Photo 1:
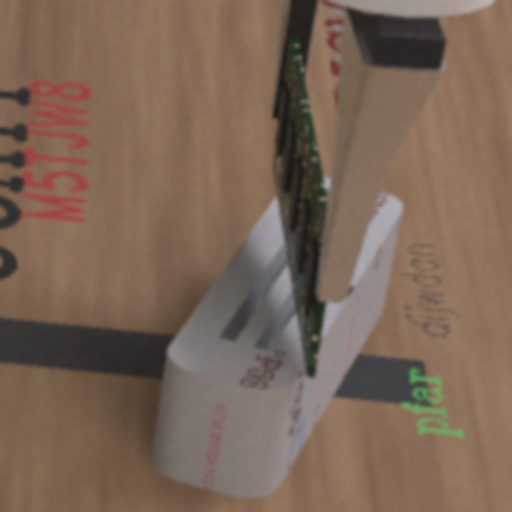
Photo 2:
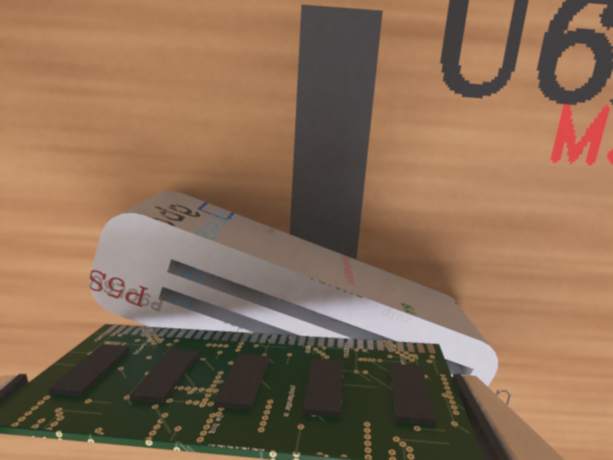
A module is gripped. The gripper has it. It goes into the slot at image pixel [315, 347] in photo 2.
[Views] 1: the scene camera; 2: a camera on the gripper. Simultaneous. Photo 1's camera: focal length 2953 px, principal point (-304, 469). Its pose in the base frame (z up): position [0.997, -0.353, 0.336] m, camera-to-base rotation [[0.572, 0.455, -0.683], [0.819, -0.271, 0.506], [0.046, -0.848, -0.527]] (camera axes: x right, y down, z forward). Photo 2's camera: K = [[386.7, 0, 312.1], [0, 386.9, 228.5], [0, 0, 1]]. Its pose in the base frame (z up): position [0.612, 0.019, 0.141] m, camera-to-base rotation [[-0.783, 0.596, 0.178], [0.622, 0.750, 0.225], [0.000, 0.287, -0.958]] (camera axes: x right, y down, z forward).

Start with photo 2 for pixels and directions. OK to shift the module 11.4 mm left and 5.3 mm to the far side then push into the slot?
Not yet. That move goes the wrong way. Tilt the module's back end 7 degrees right and 2 degrees to the far side, pivoting on its leading end. Turn it 22 degrees clockwise, as seen from its back end. Shift the module 11.4 mm right and 5.3 mm to the far side. Then guide it straight in.
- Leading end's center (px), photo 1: (292, 268)
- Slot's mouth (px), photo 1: (314, 269)
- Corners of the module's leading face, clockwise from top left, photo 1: (272, 173), (280, 173), (314, 373), (305, 373)
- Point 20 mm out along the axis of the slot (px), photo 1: (330, 179)
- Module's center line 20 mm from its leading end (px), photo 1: (304, 182)
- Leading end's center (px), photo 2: (264, 336)
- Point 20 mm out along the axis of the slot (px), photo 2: (315, 410)
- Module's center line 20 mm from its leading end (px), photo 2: (236, 397)
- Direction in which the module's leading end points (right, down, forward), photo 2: [0.11, -0.24, 0.96]
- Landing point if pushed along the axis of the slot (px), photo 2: (267, 323)
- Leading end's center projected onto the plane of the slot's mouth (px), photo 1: (288, 293)
